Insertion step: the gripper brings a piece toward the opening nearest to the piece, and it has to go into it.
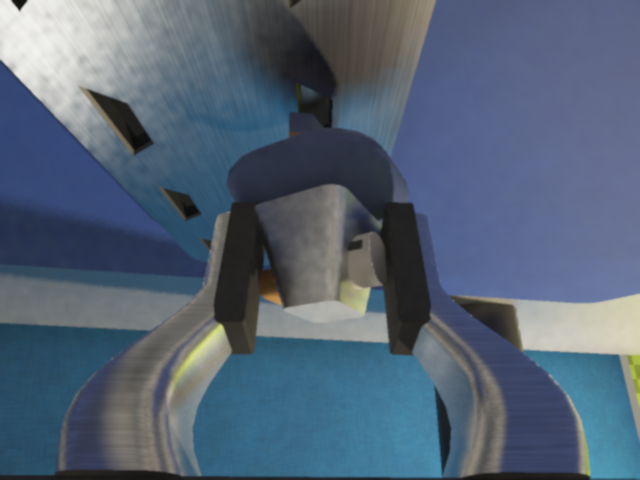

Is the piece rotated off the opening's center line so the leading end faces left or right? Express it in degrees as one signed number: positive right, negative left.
-1
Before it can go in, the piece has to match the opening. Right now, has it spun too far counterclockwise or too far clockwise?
counterclockwise
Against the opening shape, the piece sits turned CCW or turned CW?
CCW
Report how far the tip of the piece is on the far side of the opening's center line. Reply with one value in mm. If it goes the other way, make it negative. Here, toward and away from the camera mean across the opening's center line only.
0.4
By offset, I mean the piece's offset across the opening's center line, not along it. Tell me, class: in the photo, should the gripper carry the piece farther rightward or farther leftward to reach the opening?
It should carry it farther leftward.
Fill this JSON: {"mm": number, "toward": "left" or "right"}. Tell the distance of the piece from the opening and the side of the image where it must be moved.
{"mm": 0.7, "toward": "left"}
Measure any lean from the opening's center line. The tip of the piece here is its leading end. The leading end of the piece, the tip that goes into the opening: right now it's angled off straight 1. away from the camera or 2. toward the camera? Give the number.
1
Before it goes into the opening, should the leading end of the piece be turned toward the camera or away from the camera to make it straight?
toward
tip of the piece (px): (318, 133)
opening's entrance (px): (315, 122)
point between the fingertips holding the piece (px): (322, 222)
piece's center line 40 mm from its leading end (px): (324, 307)
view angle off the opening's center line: 55°
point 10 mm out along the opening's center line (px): (316, 161)
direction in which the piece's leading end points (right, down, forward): [-0.03, -0.92, 0.40]
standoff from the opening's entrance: 2.5 mm
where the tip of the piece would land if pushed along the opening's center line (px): (318, 123)
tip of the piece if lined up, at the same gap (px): (315, 132)
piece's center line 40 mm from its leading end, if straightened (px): (321, 310)
